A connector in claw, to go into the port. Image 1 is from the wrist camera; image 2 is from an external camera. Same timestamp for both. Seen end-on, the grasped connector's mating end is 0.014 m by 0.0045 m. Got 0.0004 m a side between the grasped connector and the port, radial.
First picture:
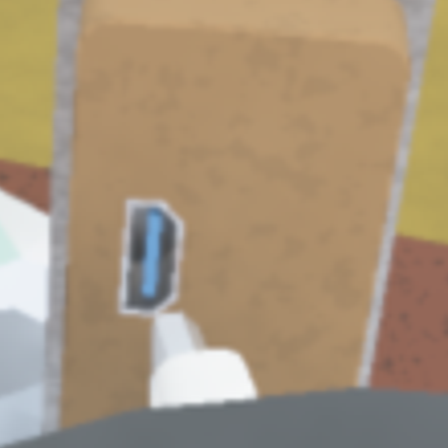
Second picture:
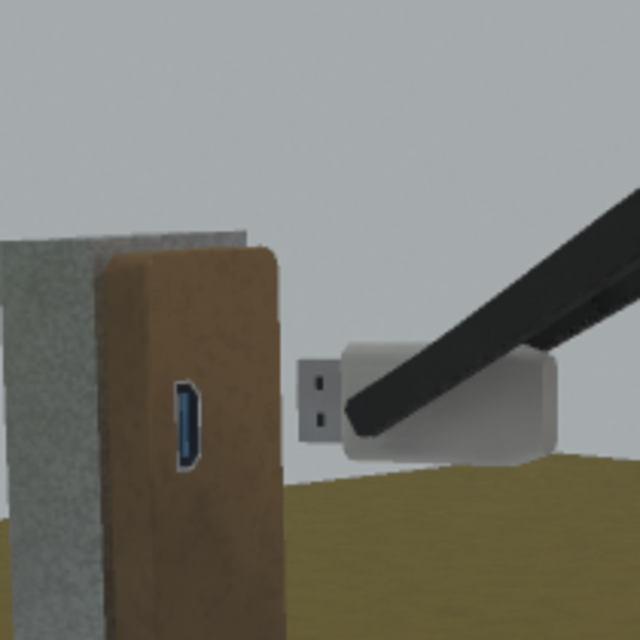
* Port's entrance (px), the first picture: [151, 259]
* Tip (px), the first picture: [173, 364]
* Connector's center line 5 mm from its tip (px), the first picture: [184, 397]
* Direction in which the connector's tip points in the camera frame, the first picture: [-0.22, -0.63, 0.75]
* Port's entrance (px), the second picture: [188, 425]
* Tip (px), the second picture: [302, 399]
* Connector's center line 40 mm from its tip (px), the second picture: [529, 404]
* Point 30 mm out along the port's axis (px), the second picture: [320, 432]
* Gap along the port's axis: 23.9 mm
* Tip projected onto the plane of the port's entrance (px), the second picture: [198, 394]
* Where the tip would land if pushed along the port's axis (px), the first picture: [180, 224]
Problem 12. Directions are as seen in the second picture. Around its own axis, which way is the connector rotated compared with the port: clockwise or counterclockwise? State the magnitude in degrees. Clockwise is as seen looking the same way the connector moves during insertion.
Counterclockwise, 2°
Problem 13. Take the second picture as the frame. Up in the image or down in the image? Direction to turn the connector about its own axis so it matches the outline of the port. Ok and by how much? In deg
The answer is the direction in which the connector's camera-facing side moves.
Up, 2°
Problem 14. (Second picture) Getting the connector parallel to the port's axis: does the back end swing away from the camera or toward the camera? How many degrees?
Toward, 15°
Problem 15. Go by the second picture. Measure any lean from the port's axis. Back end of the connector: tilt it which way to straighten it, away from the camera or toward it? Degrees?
Toward the camera, 15°
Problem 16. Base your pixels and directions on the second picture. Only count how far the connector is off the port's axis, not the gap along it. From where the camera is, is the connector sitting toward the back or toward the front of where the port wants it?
back
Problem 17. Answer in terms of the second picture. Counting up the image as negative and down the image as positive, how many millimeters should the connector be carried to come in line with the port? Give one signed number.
+5.4 mm
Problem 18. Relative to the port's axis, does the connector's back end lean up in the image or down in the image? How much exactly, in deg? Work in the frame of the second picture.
Up, 1°
